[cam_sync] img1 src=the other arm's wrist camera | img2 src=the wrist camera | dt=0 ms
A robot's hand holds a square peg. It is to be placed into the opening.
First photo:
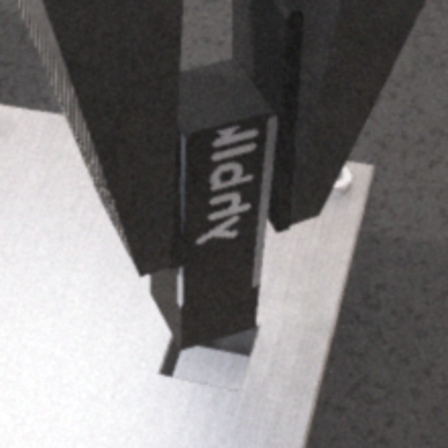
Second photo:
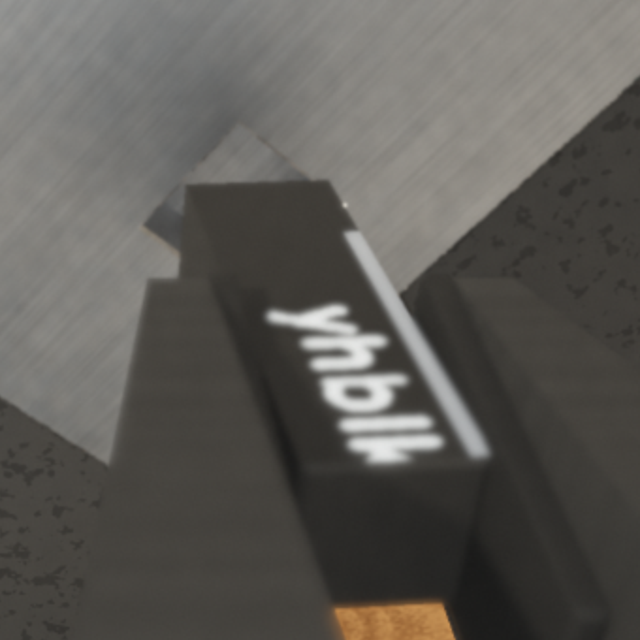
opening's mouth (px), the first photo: [210, 348]
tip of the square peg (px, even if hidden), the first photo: [202, 312]
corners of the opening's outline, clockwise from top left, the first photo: [181, 309], [259, 324], [240, 389], [159, 373]
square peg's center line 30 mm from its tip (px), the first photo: [210, 138]
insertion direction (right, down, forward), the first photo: [0.05, 0.56, 0.83]
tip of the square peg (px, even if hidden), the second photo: [249, 244]
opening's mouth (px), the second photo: [241, 216]
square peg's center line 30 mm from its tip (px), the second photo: [354, 476]
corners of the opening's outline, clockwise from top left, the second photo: [239, 125], [341, 205], [243, 300], [142, 227]
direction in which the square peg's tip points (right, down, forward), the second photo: [-0.08, -0.57, 0.82]
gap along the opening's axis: 6.8 mm
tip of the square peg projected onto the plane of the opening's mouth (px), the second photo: [237, 201]
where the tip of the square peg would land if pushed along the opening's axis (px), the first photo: [203, 342]
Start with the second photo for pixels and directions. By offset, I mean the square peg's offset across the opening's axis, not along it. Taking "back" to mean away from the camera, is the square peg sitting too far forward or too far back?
too far forward
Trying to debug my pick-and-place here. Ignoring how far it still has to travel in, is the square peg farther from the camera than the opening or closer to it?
Closer
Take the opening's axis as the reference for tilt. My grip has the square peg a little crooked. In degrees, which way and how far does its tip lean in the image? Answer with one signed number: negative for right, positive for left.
4°
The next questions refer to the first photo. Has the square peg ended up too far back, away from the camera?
Yes
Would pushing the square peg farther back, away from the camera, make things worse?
Yes
